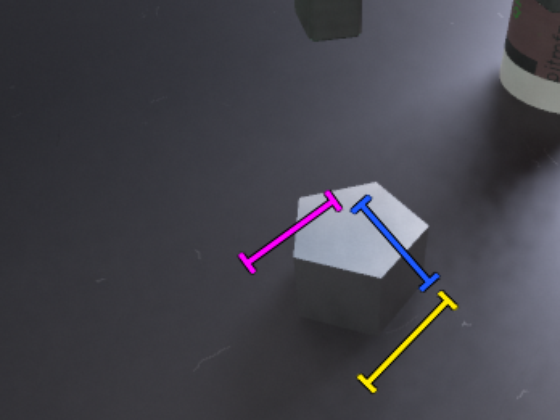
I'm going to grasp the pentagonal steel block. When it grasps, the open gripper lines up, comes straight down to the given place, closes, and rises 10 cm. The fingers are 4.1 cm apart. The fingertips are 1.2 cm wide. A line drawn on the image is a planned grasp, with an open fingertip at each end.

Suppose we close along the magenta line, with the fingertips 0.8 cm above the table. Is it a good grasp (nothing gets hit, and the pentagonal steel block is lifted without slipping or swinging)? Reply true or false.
false
